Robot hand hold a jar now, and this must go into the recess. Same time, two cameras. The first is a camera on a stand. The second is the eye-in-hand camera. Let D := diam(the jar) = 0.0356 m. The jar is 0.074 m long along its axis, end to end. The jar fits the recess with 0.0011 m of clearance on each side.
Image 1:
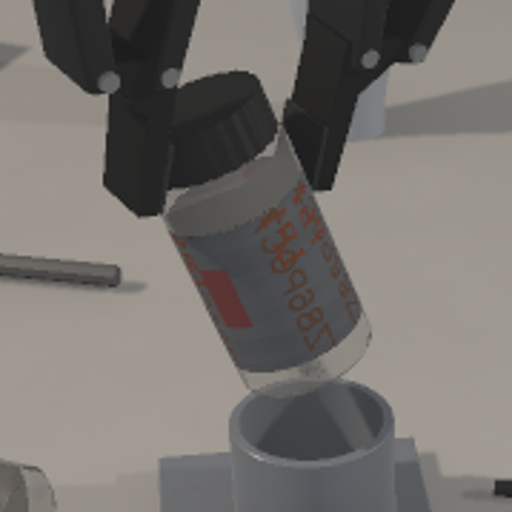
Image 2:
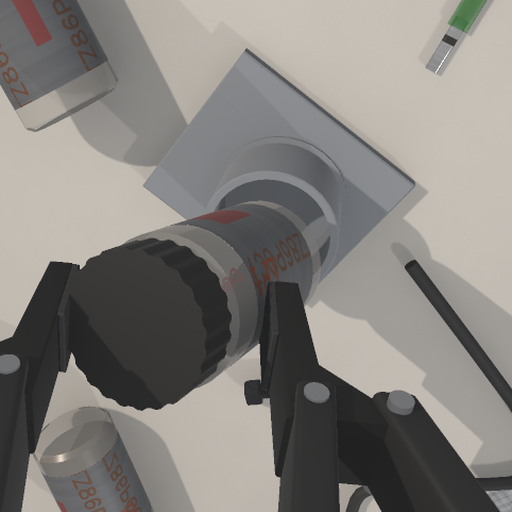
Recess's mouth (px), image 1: [311, 419]
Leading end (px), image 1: [309, 359]
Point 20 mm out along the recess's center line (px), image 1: [308, 353]
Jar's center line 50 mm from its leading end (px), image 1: [232, 194]
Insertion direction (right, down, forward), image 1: [0.01, 0.83, 0.55]
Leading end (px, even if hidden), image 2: [263, 260]
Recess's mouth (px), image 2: [268, 236]
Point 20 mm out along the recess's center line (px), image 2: [260, 264]
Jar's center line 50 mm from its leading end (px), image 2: [185, 301]
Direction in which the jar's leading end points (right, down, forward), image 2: [0.46, -0.14, 0.87]
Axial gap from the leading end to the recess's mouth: 18 mm
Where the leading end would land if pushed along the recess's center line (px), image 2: [270, 235]
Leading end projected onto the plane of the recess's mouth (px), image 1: [312, 418]
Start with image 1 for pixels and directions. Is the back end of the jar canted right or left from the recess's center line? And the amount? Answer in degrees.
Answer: Left, 19 deg
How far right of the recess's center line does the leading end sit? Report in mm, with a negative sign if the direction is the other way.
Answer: 0
